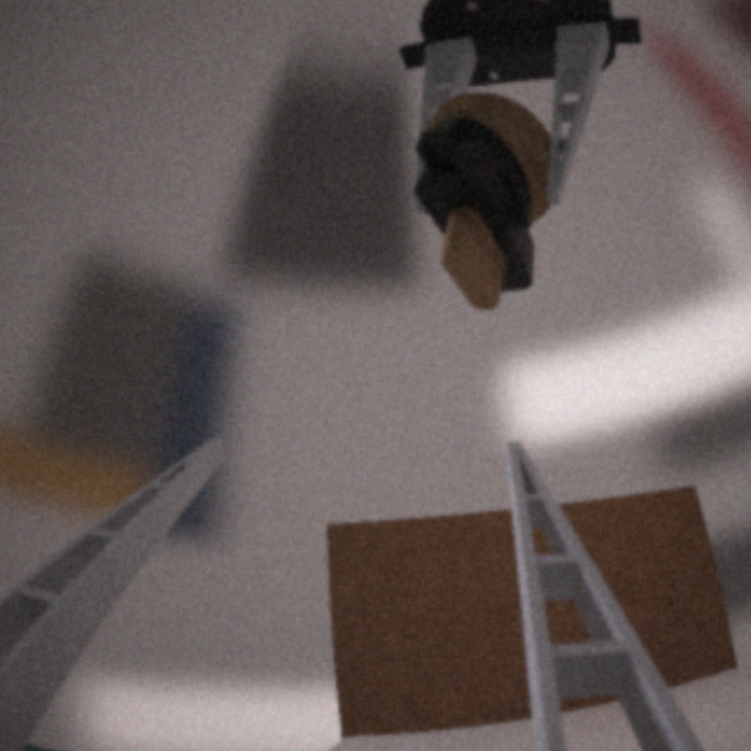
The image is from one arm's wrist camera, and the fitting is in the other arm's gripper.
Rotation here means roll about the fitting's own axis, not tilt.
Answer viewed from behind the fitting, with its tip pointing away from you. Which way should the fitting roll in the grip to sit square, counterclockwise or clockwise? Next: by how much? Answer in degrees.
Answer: 8 degrees counterclockwise

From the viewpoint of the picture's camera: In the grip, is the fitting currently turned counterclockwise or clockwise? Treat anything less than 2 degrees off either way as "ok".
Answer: counterclockwise
